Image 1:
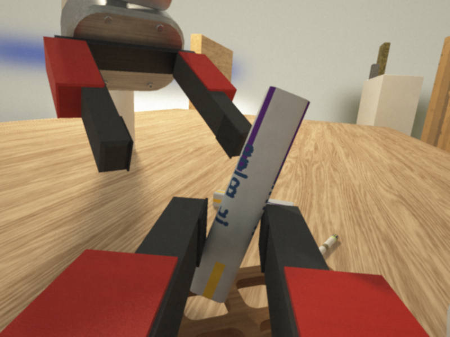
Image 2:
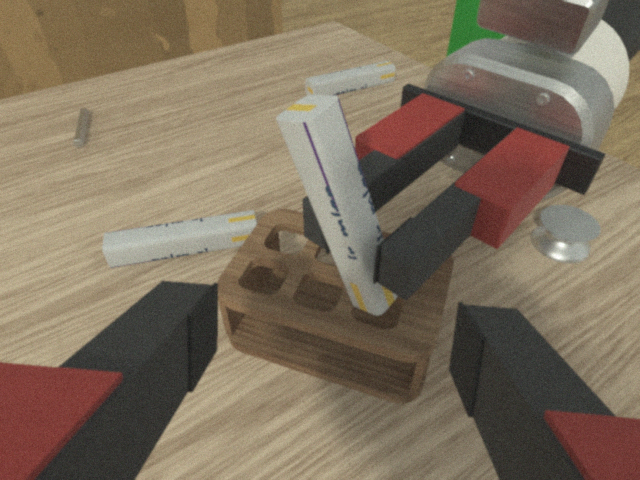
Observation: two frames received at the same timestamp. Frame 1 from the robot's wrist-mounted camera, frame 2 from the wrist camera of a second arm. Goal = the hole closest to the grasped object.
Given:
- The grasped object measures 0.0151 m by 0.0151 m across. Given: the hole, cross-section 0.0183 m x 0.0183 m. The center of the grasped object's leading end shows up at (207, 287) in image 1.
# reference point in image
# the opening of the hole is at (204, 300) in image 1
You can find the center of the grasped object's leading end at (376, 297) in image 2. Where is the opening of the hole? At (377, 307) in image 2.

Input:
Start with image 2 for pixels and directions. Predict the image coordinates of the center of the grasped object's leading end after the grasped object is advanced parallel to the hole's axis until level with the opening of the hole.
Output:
(375, 307)
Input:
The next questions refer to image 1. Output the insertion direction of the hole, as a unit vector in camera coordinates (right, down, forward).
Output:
[-0.07, 0.96, 0.26]
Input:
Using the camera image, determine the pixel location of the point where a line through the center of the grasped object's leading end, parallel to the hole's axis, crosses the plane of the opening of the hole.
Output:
(207, 299)
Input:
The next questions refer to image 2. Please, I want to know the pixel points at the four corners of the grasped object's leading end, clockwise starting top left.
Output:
(372, 278), (403, 290), (380, 317), (349, 304)
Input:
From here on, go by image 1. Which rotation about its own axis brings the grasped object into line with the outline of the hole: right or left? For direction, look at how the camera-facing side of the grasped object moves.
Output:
right
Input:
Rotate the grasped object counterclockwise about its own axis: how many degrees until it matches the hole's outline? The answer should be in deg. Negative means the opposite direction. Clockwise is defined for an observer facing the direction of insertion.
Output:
22
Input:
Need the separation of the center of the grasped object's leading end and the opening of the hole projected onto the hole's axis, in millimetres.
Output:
6 mm
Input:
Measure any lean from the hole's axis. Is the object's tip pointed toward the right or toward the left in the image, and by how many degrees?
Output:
Toward the left, 18°
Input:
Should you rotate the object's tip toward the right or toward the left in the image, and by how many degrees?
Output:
Toward the right, 18°
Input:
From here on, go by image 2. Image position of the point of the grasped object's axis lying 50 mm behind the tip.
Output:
(337, 190)
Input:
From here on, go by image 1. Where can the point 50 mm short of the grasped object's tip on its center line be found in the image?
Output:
(256, 170)
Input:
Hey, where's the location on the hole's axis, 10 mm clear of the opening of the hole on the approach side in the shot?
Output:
(205, 278)
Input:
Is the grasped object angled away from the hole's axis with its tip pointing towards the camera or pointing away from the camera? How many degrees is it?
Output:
towards, 7°
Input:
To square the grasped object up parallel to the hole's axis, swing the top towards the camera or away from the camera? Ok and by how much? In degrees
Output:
towards, 7°
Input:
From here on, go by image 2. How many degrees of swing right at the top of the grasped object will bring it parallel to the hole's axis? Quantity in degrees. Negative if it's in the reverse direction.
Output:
19
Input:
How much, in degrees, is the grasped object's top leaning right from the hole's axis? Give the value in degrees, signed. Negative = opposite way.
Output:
-19
